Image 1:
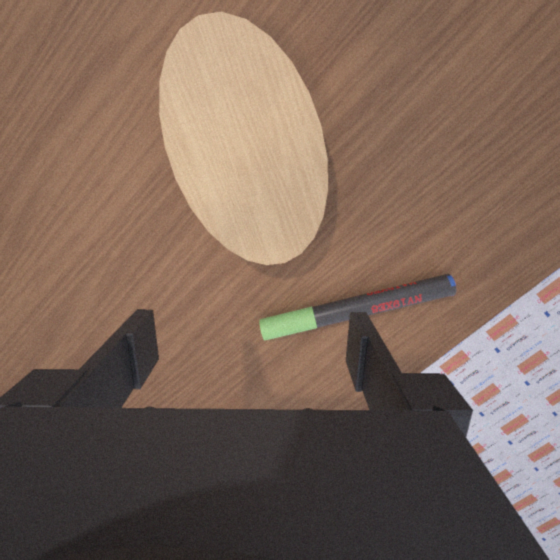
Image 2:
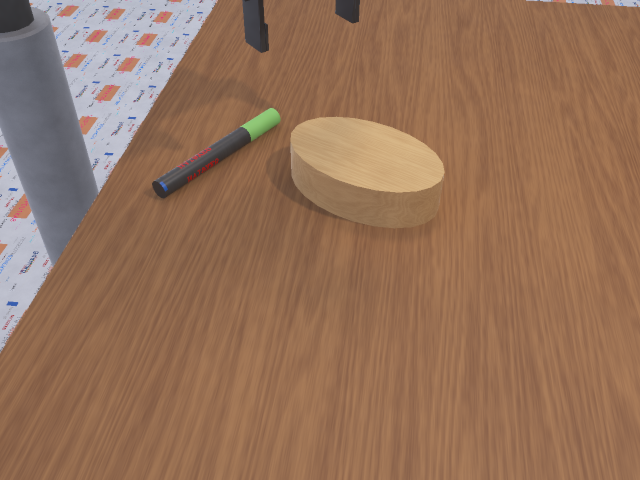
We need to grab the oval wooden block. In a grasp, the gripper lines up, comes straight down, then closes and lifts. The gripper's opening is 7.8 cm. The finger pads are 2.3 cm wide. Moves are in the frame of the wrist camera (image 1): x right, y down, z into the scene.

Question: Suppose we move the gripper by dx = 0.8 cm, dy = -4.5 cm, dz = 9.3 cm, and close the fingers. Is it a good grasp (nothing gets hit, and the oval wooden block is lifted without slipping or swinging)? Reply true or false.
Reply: false
